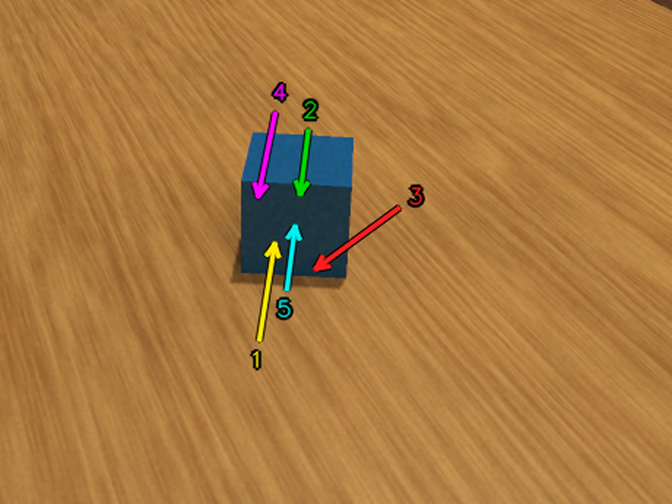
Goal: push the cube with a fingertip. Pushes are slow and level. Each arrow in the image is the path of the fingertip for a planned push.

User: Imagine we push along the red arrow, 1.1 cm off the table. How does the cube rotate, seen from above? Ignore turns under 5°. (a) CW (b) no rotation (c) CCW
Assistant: a
